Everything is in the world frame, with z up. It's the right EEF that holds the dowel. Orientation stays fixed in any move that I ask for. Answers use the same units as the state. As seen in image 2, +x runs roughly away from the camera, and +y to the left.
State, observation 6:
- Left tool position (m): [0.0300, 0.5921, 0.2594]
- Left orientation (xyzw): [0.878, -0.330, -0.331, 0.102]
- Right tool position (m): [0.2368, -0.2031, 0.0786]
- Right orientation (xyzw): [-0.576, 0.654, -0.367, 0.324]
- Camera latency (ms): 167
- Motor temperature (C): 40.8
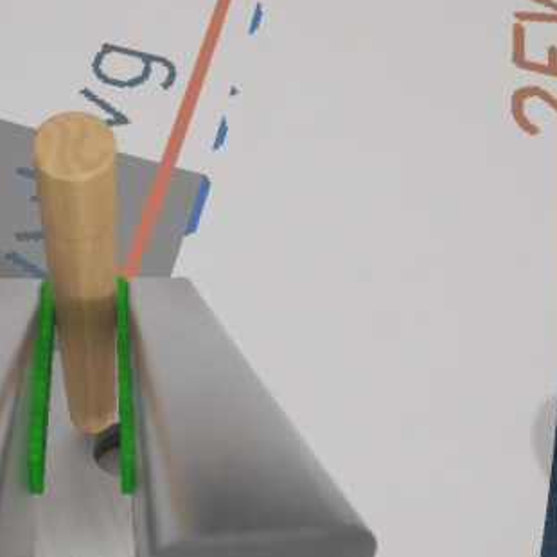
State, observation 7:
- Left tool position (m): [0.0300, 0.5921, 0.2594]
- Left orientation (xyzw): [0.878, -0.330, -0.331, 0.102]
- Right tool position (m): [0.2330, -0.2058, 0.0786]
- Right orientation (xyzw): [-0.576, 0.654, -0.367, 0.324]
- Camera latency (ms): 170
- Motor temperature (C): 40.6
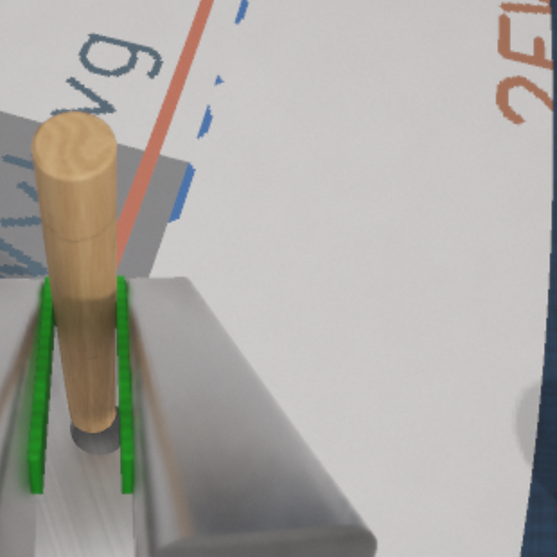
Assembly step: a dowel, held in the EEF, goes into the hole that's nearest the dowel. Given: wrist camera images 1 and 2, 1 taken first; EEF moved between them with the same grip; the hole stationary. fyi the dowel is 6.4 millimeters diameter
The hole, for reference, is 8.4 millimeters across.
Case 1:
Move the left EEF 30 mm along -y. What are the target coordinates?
[0.0300, 0.5621, 0.2594]

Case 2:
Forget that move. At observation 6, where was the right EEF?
[0.2368, -0.2031, 0.0786]

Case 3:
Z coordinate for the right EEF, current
0.0786
